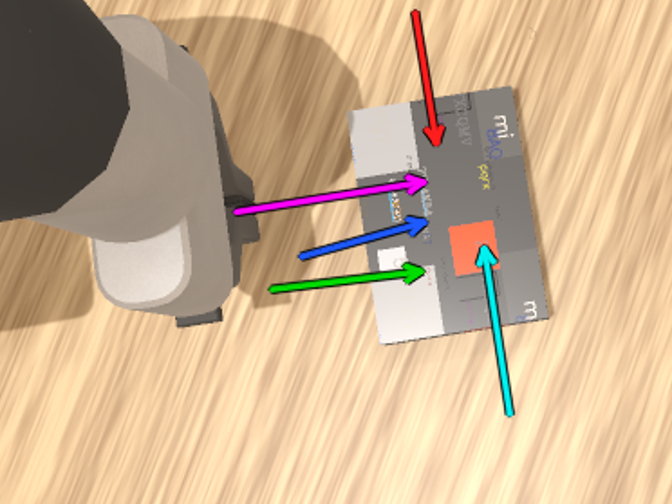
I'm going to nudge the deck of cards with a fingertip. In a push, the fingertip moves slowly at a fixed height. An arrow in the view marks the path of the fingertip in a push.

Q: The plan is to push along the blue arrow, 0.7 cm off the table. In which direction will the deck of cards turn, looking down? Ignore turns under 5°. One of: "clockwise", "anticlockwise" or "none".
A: none
